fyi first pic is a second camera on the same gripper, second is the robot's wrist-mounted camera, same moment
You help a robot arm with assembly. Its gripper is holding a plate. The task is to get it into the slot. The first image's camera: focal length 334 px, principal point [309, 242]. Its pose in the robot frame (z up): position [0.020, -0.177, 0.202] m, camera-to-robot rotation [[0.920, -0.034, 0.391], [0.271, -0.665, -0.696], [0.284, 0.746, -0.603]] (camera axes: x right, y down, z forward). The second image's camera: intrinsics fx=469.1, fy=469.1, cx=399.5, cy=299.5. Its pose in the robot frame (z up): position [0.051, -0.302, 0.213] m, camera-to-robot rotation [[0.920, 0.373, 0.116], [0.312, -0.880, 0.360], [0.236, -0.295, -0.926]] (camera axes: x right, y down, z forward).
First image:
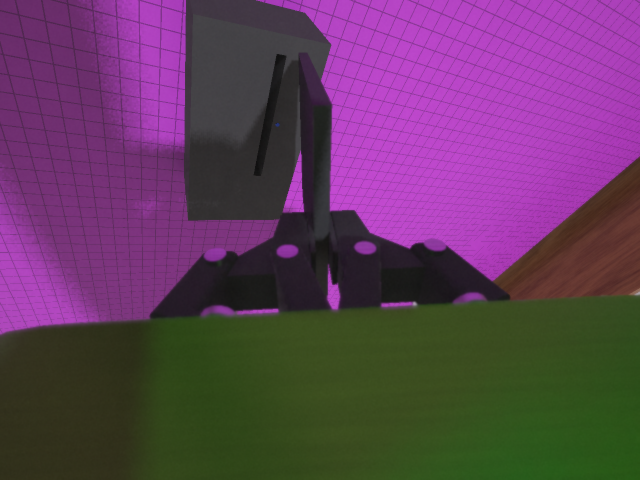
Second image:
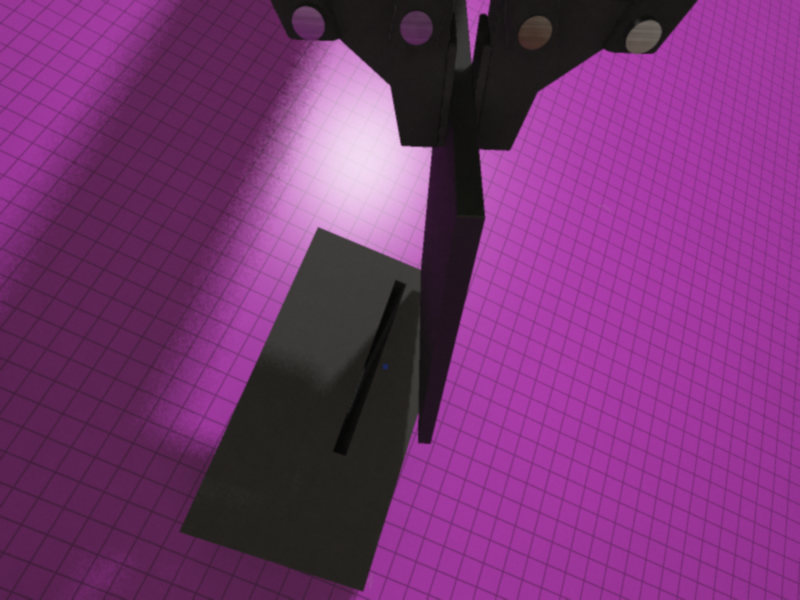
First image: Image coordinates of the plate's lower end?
[304, 130]
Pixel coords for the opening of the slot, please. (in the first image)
[267, 123]
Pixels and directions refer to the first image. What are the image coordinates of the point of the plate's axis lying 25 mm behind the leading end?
[307, 148]
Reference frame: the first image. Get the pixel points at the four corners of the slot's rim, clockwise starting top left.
[276, 53], [286, 55], [261, 176], [253, 175]
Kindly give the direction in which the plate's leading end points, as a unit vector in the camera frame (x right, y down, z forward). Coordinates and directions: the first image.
[-0.06, -0.57, 0.82]
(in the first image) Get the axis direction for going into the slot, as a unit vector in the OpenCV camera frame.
[-0.28, -0.75, 0.60]
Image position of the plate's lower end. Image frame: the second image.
[425, 346]
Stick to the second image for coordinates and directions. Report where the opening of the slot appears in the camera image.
[372, 361]
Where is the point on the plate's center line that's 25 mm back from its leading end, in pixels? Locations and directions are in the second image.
[430, 305]
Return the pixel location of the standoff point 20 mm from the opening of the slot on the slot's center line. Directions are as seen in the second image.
[383, 351]
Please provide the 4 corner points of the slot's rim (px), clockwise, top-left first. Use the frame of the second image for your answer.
[395, 279], [406, 284], [345, 456], [332, 451]
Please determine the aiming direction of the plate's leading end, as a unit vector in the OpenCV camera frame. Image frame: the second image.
[-0.02, 0.56, 0.83]
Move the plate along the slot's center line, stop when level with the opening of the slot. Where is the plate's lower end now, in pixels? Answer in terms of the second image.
[411, 355]
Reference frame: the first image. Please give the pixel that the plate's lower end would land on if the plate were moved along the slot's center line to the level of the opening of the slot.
[295, 112]
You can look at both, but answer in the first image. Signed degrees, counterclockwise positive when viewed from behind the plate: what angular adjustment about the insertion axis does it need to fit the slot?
-14.4
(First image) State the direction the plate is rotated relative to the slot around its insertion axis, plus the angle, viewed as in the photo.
counterclockwise, 14.4°
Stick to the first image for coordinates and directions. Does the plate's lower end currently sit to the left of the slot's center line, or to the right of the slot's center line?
Right
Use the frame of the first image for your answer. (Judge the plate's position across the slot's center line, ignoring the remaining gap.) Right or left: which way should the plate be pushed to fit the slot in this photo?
It should be pushed to the left.
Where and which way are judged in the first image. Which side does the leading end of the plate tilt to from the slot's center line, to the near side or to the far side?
Far side
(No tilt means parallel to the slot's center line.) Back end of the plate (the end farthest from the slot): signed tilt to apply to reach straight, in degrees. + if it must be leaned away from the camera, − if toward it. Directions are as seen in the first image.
19.5°
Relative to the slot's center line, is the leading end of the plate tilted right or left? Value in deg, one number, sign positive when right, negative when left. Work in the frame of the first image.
6.9
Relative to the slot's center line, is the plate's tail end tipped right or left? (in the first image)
Left
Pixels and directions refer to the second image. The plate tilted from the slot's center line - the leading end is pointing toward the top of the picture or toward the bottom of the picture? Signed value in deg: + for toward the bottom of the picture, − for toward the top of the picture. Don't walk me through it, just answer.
16.6
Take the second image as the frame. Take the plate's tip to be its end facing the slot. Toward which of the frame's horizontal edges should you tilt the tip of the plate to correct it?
Toward the top edge
